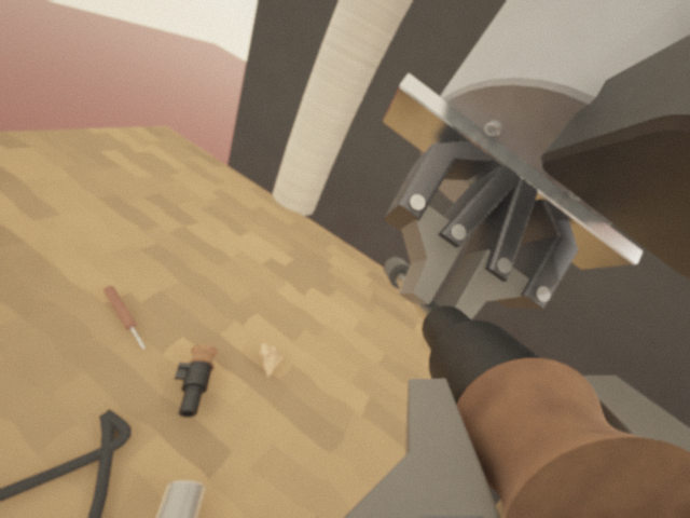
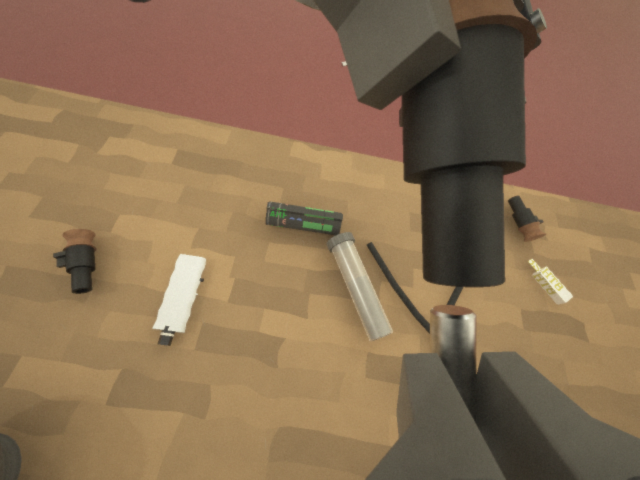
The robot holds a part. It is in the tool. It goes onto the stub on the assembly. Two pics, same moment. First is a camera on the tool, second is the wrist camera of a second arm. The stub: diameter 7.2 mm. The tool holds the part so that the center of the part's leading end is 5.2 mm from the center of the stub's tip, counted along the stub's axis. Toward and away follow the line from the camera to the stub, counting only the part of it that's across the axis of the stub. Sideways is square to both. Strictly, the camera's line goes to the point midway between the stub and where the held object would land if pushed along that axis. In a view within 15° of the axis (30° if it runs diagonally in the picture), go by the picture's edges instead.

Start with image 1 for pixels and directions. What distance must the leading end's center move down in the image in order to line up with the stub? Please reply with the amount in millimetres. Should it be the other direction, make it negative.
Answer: 1.5
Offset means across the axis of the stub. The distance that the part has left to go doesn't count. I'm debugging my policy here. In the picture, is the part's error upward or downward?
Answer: Upward
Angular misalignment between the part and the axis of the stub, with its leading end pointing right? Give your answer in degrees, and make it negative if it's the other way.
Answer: -0.8
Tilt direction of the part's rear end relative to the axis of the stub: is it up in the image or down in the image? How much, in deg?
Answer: 0.9° down
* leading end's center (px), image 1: (445, 328)
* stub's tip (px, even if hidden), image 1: (439, 326)
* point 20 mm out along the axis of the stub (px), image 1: (467, 361)
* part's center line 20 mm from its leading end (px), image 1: (478, 369)
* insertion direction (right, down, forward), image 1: [0.03, -0.15, 0.99]
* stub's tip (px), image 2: (452, 309)
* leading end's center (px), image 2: (461, 280)
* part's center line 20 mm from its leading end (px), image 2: (459, 159)
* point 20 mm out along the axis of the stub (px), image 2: (452, 191)
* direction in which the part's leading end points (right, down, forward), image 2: [0.03, 1.00, 0.03]
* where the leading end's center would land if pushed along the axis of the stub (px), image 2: (461, 311)
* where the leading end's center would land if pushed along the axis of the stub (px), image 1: (439, 320)
